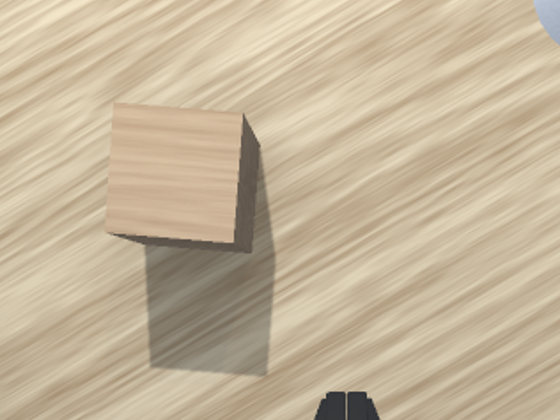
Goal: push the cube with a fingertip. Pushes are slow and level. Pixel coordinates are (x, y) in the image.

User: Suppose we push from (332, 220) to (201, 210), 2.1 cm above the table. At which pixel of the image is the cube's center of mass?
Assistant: (189, 184)

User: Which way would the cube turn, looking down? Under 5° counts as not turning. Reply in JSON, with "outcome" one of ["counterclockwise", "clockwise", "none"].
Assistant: {"outcome": "clockwise"}
